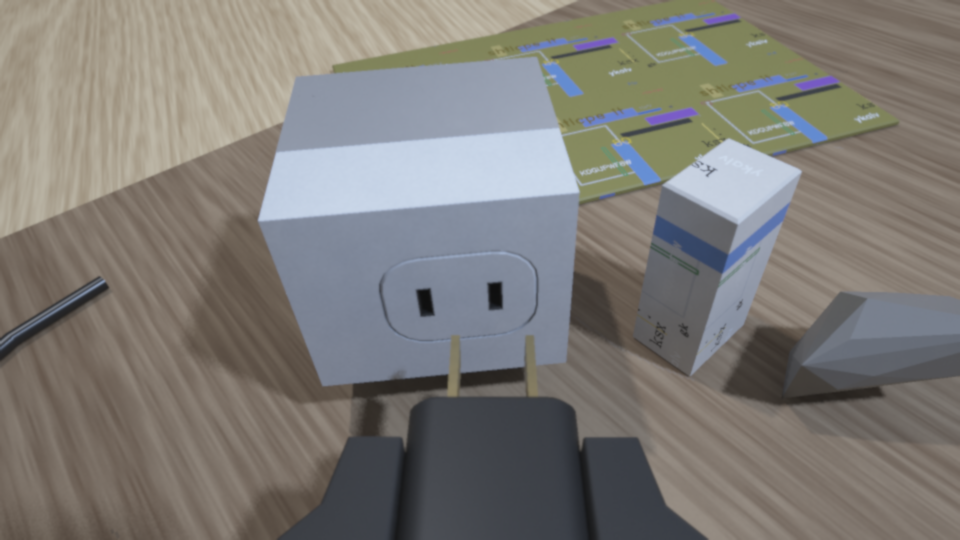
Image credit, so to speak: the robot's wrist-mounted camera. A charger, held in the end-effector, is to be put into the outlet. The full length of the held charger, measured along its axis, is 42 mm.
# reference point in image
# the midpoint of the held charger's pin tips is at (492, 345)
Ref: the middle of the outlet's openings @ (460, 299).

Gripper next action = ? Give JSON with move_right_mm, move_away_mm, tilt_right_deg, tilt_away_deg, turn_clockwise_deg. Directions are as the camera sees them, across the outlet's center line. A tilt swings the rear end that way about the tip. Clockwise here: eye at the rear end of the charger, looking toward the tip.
{"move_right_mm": -4.9, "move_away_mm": -3.2, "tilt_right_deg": 5, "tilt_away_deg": 2, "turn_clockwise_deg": -2}

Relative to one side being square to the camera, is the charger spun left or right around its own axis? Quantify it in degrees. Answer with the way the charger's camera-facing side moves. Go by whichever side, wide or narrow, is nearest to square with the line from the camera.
0.0°

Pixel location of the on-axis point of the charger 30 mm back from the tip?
(492, 511)

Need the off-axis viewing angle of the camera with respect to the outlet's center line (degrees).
47.4°

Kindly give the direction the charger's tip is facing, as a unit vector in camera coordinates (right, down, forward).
[0.01, -0.68, 0.73]

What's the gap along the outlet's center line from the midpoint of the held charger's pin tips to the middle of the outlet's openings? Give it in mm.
8.6 mm

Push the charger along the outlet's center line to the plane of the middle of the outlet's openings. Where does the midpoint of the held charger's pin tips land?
(488, 308)

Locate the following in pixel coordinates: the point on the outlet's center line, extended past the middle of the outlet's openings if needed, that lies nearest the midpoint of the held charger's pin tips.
(463, 336)
